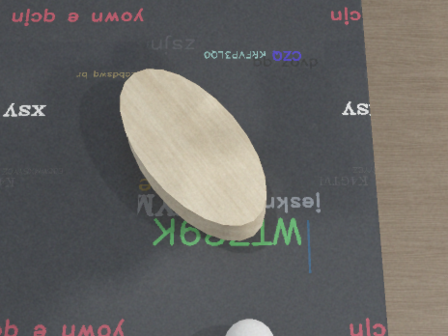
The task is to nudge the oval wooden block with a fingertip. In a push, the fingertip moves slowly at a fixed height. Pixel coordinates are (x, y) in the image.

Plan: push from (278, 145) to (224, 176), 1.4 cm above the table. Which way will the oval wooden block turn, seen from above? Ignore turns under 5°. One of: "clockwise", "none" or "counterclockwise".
clockwise
